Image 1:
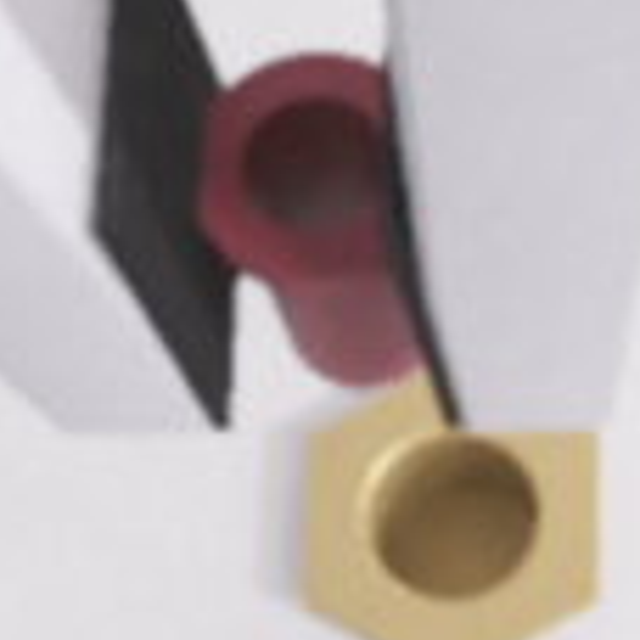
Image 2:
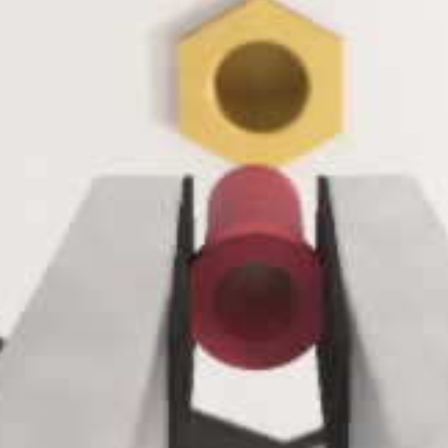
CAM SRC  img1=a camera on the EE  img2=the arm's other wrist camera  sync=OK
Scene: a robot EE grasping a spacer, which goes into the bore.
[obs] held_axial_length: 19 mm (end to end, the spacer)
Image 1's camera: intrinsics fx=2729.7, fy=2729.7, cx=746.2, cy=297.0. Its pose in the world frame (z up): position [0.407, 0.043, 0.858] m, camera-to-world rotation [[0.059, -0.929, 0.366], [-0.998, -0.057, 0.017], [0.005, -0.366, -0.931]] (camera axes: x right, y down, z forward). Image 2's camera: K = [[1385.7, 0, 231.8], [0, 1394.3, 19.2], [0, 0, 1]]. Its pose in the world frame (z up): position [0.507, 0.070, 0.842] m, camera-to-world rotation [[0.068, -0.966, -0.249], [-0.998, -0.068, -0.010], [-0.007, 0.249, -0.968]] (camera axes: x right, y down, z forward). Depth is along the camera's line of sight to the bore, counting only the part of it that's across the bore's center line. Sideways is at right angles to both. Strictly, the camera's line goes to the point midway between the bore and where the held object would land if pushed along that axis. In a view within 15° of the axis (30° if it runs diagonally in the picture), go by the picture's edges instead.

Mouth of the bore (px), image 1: (451, 514)
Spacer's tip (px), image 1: (365, 312)
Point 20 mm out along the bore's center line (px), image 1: (419, 414)
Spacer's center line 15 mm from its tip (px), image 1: (326, 199)
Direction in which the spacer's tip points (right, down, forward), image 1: [-0.01, 0.37, 0.93]
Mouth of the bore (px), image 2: (260, 88)
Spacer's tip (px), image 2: (254, 208)
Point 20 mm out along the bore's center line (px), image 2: (262, 146)
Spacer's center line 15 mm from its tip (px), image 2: (255, 279)
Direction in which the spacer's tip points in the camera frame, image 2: [0.01, -0.25, 0.97]
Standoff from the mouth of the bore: 36.8 mm
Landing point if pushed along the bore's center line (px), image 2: (251, 89)
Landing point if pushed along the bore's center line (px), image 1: (435, 514)
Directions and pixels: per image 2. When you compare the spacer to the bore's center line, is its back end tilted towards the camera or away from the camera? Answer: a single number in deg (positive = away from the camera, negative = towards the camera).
0
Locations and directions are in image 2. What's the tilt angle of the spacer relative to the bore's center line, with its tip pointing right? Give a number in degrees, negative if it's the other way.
0
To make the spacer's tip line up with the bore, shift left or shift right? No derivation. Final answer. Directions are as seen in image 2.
Right
